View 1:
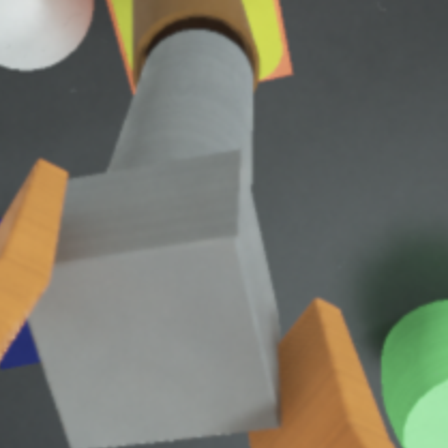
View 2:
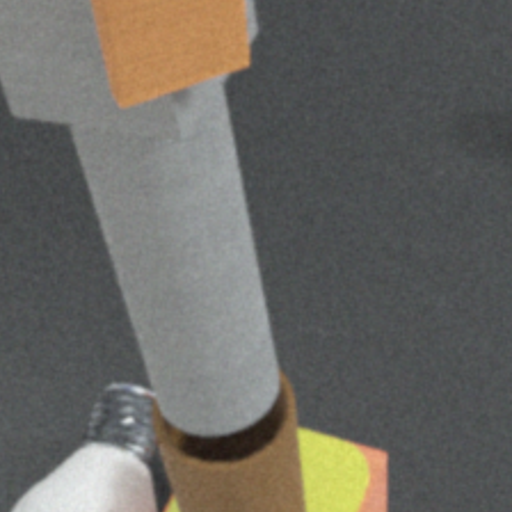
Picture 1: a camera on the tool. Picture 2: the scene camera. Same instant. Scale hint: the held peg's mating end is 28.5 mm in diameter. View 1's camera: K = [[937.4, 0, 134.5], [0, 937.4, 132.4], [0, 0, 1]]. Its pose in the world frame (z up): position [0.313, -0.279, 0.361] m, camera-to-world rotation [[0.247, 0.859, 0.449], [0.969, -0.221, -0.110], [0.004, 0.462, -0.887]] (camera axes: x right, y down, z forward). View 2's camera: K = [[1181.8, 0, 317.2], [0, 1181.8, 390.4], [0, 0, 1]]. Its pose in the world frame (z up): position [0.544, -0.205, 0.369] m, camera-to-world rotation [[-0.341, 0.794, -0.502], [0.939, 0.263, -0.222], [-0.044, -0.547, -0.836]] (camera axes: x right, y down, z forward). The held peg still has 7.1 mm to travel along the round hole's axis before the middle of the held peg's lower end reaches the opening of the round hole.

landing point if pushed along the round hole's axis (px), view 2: [222, 408]
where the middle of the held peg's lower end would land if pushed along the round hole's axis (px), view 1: [195, 70]
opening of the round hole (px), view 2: [223, 408]
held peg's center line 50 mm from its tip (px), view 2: [177, 228]
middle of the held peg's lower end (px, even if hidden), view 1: [197, 81]
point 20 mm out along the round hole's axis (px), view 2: [213, 360]
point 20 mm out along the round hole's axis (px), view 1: [201, 102]
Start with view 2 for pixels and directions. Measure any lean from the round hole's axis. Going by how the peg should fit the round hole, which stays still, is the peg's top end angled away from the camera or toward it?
The top end is angled 8 degrees away from the camera.
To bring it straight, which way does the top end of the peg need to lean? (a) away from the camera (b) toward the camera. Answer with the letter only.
b
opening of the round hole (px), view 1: [196, 69]
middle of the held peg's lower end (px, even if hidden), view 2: [219, 391]
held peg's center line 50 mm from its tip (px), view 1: [182, 162]
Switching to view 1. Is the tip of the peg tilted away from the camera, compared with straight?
Yes
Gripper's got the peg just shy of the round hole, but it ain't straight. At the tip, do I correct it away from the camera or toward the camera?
Toward
